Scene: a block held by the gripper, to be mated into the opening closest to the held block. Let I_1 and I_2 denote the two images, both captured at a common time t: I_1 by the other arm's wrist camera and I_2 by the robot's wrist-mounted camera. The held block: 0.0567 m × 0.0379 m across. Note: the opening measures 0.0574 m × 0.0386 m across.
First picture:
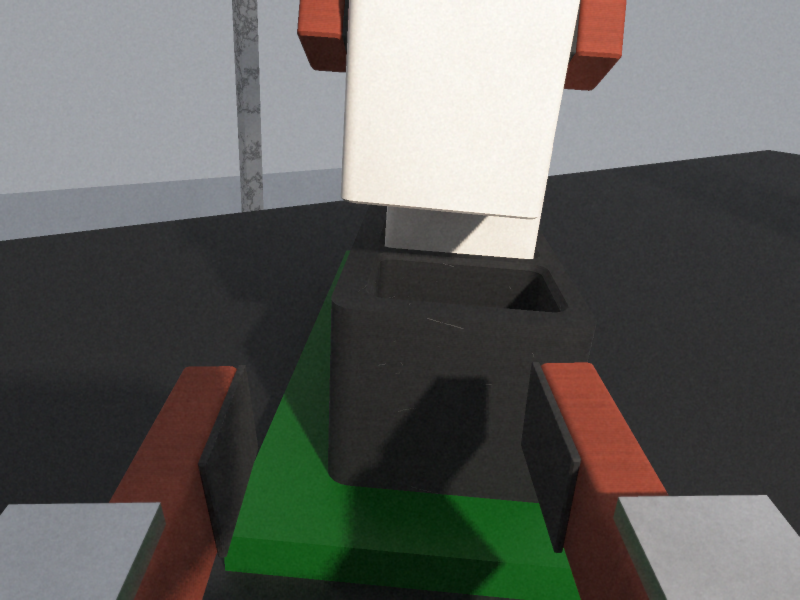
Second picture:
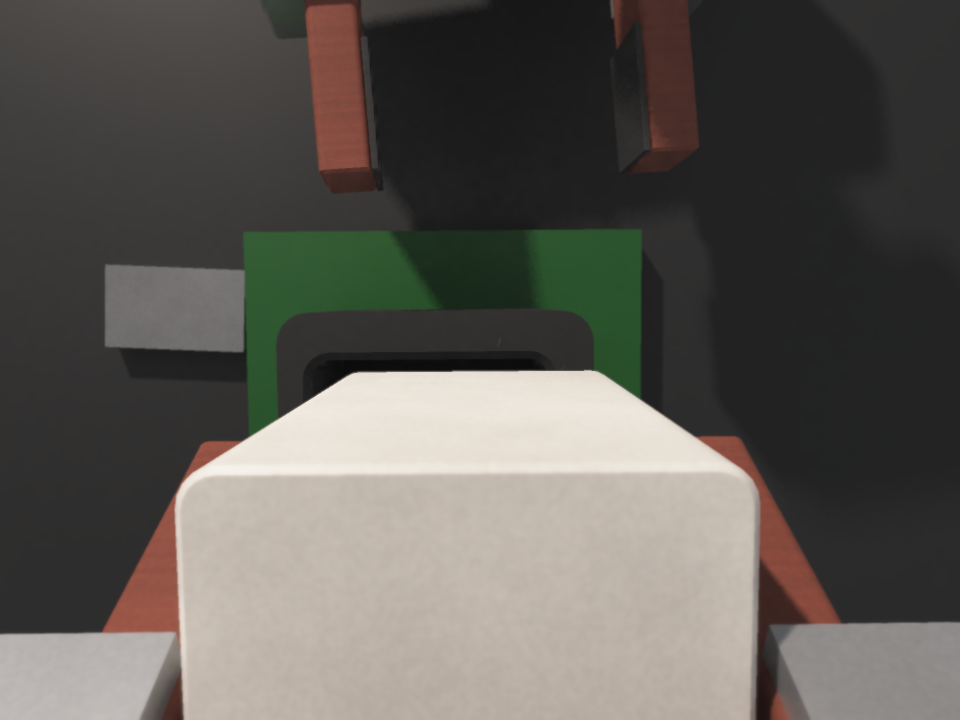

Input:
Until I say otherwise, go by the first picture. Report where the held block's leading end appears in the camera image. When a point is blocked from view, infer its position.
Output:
(438,197)

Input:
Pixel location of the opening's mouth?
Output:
(463,279)

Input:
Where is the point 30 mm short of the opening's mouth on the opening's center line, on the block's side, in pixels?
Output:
(475,187)

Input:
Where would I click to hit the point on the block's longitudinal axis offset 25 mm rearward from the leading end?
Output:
(448,112)

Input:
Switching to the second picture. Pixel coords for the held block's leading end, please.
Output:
(475,460)

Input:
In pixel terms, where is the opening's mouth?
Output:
(430,439)

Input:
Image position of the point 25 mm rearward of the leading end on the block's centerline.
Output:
(474,490)

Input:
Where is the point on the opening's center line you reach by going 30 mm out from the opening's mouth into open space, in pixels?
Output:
(423,464)

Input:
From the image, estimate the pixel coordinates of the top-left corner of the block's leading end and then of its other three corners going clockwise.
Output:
(342,375), (607,373), (606,544), (346,545)

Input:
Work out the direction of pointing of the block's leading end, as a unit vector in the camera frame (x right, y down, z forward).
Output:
[0.00, -0.09, 1.00]

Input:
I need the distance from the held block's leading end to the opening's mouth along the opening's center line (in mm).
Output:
26

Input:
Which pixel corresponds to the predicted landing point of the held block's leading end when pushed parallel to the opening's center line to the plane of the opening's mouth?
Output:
(475,439)

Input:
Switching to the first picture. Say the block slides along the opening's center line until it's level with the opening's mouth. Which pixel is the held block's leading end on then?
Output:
(430,276)

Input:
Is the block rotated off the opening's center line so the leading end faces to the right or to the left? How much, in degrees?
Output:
1 deg left

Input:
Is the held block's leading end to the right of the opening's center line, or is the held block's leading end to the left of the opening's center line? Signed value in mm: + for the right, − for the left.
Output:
-11

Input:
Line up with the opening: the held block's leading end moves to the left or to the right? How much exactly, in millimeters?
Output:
11 mm right

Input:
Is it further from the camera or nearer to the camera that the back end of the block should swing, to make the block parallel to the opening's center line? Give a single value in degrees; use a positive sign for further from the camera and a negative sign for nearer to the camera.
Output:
-1

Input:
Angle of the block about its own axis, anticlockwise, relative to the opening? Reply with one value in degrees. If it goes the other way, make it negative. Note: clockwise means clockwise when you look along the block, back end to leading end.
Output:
0

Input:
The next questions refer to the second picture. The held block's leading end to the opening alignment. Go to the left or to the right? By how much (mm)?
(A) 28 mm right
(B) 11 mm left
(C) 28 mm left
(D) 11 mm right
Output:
B

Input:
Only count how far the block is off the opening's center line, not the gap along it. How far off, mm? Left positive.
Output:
-11 mm
